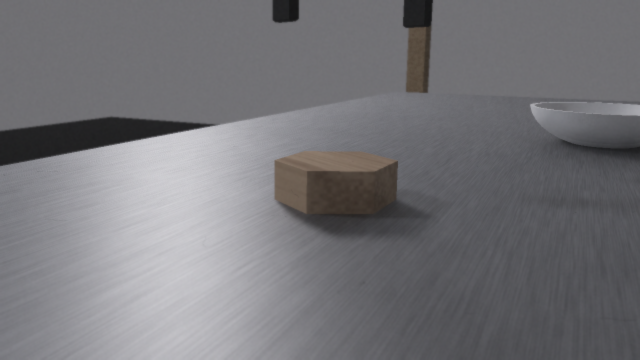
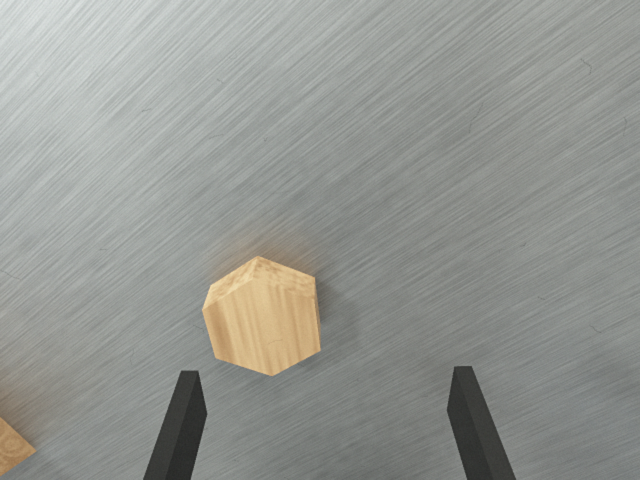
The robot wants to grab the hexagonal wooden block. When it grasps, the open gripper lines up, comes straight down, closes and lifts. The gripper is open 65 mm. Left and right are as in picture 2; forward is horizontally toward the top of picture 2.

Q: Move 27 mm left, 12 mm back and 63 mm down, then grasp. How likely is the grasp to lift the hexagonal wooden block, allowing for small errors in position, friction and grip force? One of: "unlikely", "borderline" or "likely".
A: likely

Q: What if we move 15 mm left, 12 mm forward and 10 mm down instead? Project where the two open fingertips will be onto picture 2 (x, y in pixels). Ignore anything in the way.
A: (152, 331) and (392, 327)

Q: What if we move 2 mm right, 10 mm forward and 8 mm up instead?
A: (198, 389) and (470, 384)
